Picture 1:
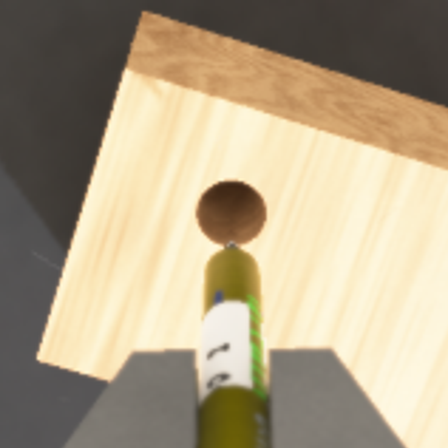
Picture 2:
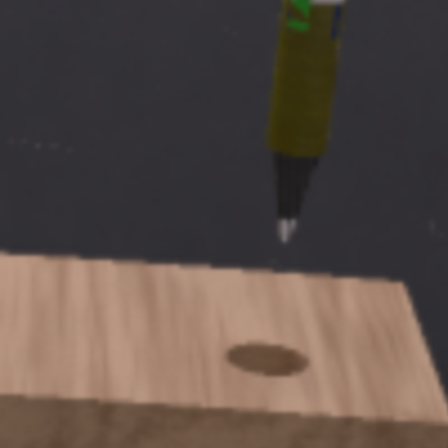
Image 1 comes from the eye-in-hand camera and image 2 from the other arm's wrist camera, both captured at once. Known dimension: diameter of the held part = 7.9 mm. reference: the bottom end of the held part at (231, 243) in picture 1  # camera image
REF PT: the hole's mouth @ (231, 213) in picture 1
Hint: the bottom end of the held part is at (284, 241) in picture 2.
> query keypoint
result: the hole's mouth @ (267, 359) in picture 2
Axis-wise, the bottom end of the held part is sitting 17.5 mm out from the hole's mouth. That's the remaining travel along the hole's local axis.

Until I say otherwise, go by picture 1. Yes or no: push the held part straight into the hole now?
Yes. It's lined up and straight, so slide it straight in.
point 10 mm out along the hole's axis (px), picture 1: (231, 234)
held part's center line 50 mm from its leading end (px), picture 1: (233, 384)
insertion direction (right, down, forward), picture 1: [-0.01, -0.33, 0.94]
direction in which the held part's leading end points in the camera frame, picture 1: [-0.01, -0.31, 0.95]
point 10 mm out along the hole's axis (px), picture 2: (275, 290)
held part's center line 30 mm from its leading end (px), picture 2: (311, 23)
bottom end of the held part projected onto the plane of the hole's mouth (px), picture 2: (270, 362)
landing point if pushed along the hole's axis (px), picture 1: (231, 206)
